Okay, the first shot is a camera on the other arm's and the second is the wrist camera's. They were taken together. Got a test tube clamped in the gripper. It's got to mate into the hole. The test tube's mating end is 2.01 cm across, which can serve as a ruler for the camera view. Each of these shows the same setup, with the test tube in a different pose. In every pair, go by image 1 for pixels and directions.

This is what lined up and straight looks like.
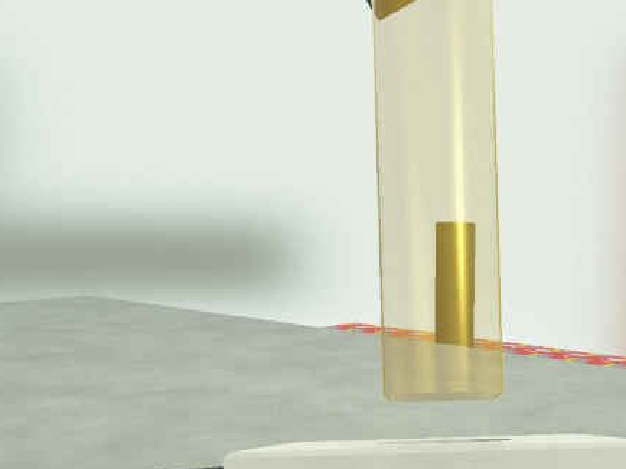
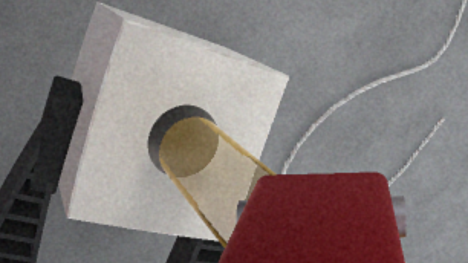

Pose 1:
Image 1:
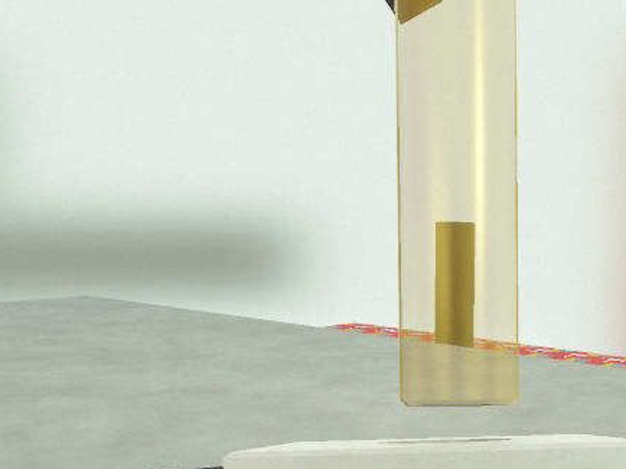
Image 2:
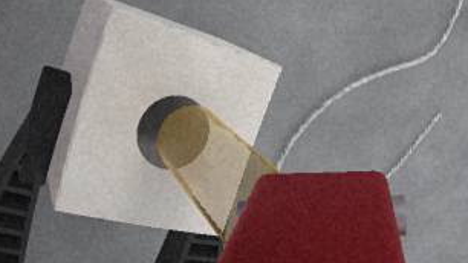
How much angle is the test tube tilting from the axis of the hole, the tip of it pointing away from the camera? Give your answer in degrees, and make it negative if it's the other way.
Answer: 2
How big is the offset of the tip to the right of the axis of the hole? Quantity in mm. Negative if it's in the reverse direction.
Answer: 3
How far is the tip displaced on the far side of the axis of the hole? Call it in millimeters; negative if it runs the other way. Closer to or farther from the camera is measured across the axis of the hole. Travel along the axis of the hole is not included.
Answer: 1
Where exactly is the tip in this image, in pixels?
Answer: x=459, y=405
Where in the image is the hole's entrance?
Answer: x=444, y=441

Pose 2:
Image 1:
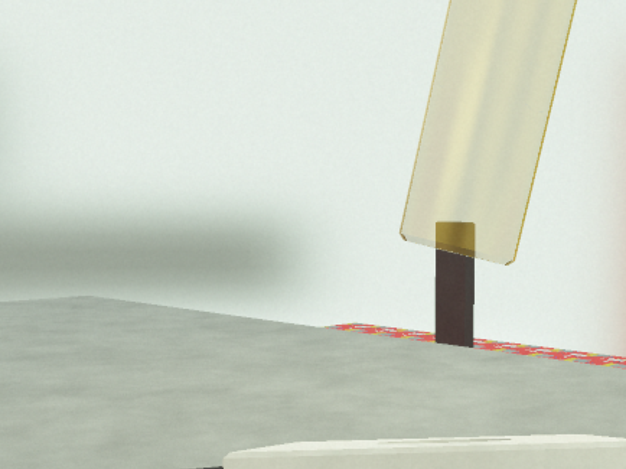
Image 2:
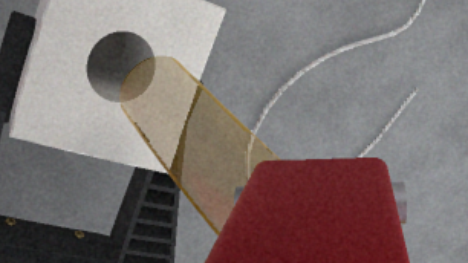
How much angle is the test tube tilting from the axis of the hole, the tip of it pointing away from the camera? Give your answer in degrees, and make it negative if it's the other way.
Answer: 10
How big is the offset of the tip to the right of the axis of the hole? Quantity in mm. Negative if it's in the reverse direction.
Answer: 3
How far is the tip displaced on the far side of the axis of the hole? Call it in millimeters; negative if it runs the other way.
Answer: 1
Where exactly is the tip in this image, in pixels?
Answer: x=455, y=253
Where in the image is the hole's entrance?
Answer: x=444, y=441

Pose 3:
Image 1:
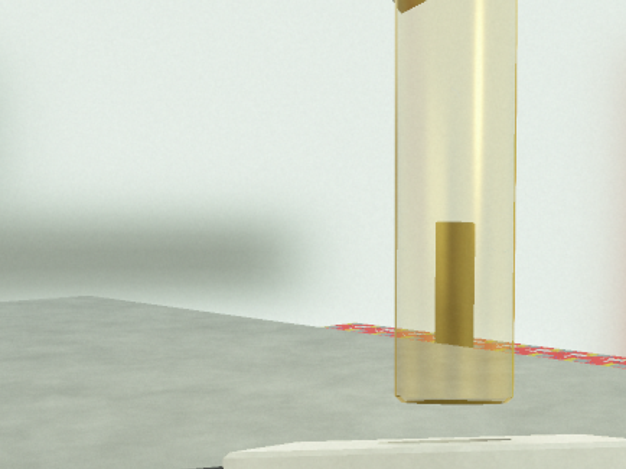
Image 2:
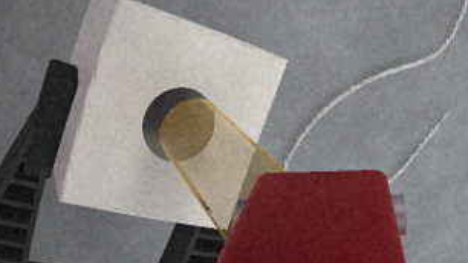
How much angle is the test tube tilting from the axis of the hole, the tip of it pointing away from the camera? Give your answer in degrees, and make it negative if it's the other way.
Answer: 4
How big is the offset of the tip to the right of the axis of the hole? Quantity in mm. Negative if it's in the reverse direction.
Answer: 2
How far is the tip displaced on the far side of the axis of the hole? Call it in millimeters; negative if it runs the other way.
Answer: 1
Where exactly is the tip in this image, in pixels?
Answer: x=454, y=402
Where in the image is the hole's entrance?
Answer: x=444, y=441
